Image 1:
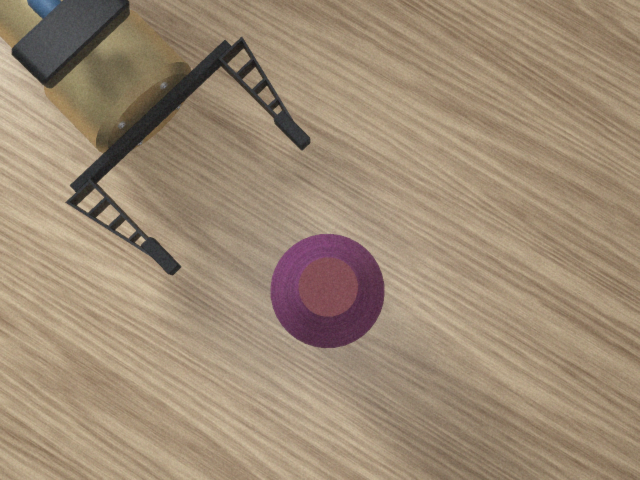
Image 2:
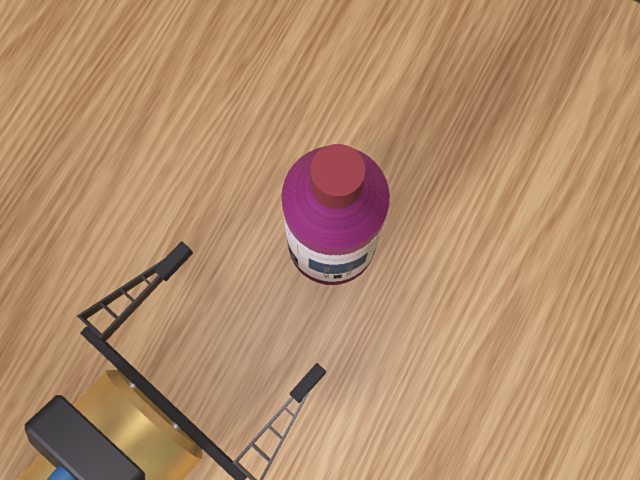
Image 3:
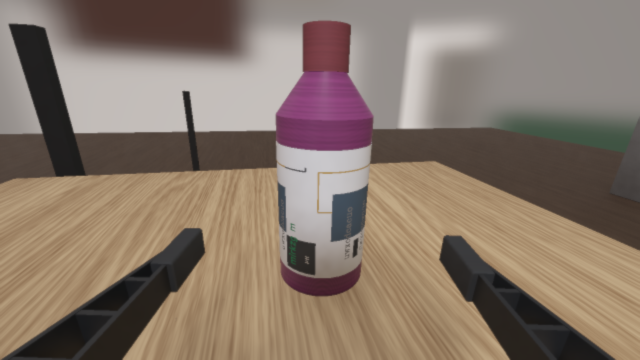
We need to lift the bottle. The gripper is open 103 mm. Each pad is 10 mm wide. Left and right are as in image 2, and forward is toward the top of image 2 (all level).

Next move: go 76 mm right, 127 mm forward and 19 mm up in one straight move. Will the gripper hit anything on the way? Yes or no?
Yes
